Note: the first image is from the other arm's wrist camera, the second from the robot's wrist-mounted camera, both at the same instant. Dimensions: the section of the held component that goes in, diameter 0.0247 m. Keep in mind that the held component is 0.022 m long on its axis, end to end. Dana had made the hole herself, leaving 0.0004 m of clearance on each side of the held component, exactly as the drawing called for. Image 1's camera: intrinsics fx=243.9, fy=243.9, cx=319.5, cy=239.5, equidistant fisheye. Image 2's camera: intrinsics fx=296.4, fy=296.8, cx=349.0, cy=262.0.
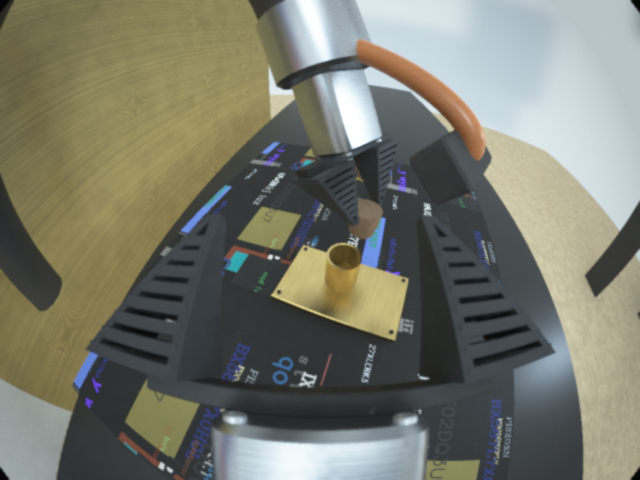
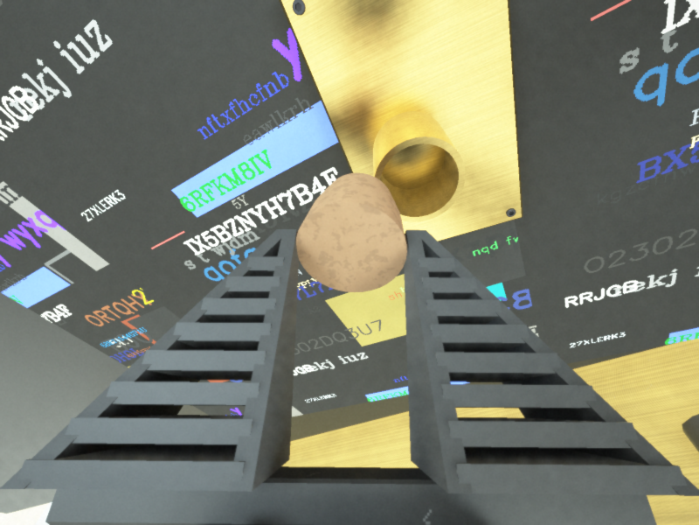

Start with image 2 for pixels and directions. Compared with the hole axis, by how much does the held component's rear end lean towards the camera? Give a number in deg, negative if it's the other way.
1

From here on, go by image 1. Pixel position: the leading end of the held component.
(361,230)

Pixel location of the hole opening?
(344,255)

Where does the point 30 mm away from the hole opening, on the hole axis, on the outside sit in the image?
(348,229)

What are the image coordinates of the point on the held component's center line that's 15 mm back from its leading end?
(364,216)

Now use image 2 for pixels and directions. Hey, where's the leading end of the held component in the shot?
(358,206)

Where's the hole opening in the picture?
(418,183)

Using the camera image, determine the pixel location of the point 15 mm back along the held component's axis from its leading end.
(353,234)

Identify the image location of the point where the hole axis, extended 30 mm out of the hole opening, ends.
(433,234)

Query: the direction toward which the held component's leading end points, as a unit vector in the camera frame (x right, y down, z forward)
[0.10, -0.63, 0.77]

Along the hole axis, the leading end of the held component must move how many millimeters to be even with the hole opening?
15.5 mm

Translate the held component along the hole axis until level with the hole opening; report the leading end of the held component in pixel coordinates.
(359,184)

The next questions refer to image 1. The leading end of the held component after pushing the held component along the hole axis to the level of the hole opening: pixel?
(358,243)

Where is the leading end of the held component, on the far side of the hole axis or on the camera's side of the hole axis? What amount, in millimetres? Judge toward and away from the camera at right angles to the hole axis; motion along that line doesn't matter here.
16.9 mm to the far side

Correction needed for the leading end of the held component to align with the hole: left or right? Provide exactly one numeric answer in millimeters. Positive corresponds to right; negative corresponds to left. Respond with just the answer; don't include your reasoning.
-9.7

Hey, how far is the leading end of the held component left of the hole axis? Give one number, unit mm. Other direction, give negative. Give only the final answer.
-9.7
